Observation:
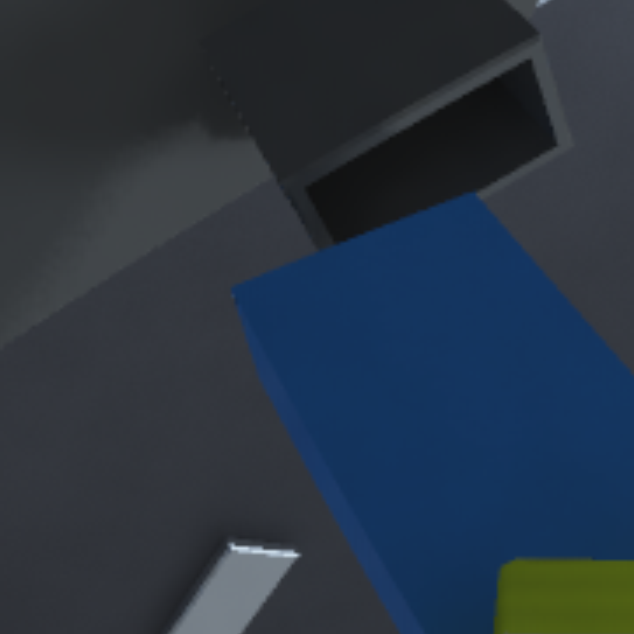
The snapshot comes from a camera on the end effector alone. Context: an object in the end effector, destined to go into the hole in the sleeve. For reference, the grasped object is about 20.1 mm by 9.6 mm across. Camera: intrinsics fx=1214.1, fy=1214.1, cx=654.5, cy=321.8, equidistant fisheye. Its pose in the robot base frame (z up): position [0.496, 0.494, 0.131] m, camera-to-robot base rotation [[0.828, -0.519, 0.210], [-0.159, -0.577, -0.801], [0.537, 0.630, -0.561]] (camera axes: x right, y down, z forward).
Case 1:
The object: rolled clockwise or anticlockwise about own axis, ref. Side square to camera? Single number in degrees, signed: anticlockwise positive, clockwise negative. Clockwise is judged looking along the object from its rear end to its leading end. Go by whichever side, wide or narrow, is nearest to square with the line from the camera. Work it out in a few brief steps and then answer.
Across its leading end, its midline runs from [252, 321] to [463, 236]
Square to the camera, that would run from [264, 344] to [455, 212]
So it's rolled about 16° clockwise
Final answer: -16

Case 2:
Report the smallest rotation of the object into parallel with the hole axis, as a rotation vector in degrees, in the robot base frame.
[4, -1, 0]

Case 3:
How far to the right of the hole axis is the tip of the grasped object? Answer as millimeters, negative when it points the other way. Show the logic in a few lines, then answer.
Leading end at [359, 278], hole at [437, 164]
Gap along the axis ≈ 6.5 mm
Pushed straight in, it lands at [329, 229]
Its miss has a component of 125.3 px to the left
Scale that way ≈ 12.2 px/mm
Offset = 125.3 / 12.2 = 10.3 mm
Final answer: -10.3

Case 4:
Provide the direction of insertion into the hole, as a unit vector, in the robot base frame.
[0.00, 0.00, -1.00]

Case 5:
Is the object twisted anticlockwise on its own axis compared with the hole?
No

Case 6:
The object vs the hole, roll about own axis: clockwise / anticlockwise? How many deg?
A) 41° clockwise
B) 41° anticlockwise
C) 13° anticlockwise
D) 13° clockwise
D

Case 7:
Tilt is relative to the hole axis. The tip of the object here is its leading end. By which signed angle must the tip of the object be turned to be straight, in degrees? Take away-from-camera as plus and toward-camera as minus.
-4°

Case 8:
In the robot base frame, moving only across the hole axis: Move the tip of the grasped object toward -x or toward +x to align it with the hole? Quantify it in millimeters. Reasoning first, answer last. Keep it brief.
Move to the right ≈ 10.3 mm, along [0.99, 0.11, 0.00]
Move away from the viewer ≈ 1.0 mm, along [0.11, -0.99, 0.00]
x: 10.3 × 0.99 + 1.0 × 0.11 = 10.3 mm
Final answer: 10.3 mm +x
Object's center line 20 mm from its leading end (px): [473, 444]
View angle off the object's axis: 42°
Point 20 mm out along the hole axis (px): [555, 317]
